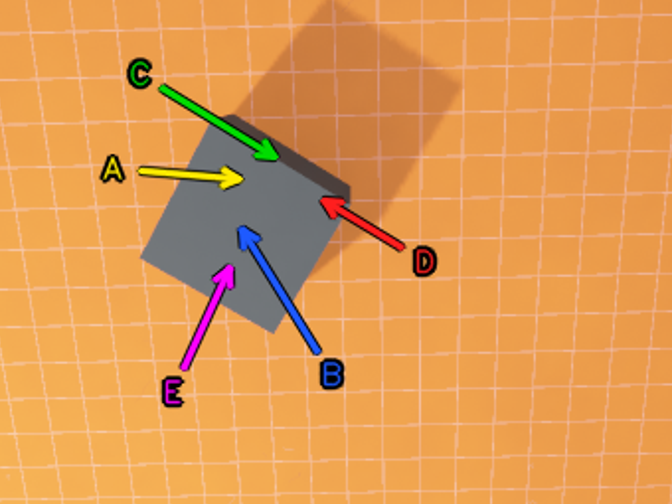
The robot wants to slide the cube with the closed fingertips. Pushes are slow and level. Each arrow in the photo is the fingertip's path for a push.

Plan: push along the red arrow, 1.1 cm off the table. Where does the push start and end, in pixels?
From (401, 247) to (324, 200)

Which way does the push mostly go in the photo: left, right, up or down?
left

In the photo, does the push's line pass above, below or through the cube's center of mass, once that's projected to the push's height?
Above it

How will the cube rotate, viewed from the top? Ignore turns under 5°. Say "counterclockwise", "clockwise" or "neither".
counterclockwise
